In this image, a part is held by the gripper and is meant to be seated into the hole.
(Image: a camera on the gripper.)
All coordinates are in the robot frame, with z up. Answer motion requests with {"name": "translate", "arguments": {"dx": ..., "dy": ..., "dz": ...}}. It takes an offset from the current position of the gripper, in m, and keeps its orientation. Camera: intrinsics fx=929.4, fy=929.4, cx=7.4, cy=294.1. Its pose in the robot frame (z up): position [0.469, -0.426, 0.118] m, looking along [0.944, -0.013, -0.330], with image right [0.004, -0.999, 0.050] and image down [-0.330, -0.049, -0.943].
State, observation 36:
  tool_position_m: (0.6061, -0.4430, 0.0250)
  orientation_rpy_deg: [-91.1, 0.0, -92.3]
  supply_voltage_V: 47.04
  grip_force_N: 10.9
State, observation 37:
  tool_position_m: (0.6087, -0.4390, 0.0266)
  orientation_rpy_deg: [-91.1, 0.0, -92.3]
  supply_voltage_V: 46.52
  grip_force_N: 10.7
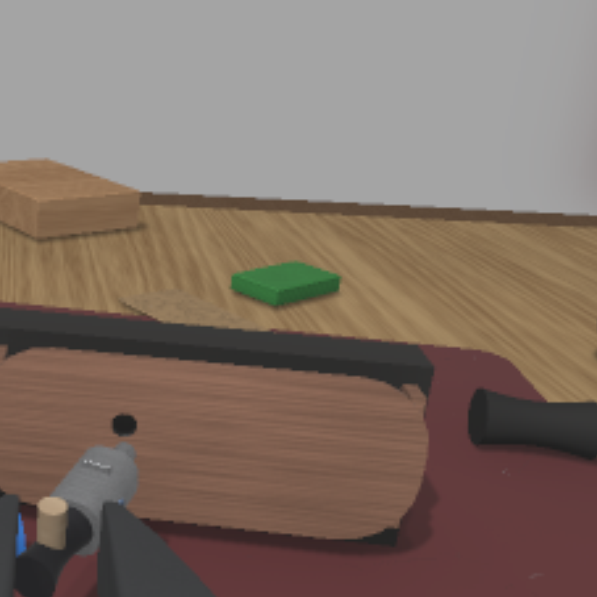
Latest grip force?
10.7 N
